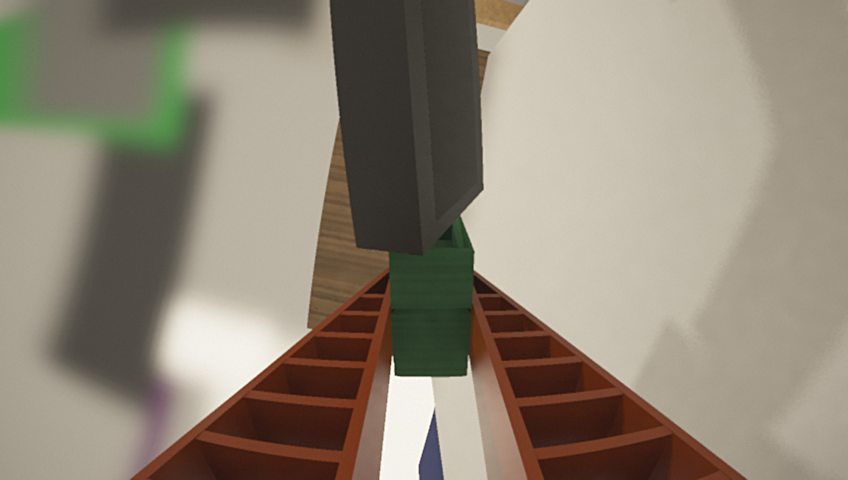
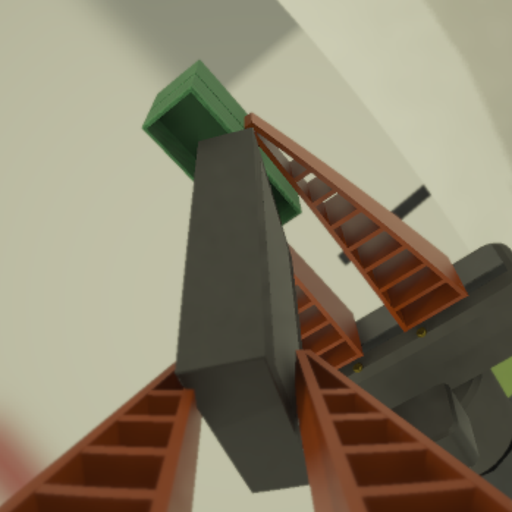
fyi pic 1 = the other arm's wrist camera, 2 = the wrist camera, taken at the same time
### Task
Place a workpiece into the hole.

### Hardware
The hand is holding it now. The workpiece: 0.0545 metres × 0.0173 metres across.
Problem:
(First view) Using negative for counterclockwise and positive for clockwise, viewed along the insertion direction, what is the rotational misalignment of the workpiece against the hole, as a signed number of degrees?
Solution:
+23°
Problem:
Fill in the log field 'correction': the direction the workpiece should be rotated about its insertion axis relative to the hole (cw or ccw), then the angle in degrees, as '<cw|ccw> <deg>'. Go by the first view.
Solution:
ccw 23
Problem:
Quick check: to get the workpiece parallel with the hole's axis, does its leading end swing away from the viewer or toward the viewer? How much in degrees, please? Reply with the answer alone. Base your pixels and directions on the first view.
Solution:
toward, 5°
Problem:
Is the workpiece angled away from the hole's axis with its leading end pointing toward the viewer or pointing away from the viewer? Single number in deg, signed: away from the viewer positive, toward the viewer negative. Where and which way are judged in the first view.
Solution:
5
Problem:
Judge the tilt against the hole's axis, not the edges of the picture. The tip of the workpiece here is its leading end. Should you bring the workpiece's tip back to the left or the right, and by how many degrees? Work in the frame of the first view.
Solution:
The left, 4°
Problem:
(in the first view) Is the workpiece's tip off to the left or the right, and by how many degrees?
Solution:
The right, 4°
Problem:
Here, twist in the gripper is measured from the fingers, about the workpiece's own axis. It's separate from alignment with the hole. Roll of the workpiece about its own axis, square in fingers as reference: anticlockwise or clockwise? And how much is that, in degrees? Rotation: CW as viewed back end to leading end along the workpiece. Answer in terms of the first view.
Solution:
anticlockwise, 16°
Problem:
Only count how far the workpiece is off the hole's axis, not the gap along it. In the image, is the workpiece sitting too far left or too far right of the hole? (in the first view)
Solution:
Right
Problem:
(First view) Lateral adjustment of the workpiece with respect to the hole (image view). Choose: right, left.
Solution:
Left
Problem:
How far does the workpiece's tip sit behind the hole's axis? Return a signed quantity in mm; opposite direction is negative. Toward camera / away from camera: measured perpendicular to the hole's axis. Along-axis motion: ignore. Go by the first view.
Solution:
-12
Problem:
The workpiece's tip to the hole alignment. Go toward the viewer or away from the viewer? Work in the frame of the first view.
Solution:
away
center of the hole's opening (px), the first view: [430, 220]
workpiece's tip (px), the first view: [432, 214]
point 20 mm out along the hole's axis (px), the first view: [430, 158]
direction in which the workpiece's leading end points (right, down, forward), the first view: [0.07, 0.92, 0.39]
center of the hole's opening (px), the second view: [224, 171]
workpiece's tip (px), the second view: [248, 203]
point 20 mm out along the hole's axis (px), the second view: [223, 198]
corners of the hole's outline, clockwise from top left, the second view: [146, 128], [190, 92], [297, 212], [254, 241]
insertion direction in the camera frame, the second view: [-0.02, -0.62, 0.78]
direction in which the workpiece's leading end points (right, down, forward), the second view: [-0.02, -0.71, 0.70]
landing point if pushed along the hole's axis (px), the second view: [248, 196]
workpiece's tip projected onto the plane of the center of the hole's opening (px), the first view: [431, 230]
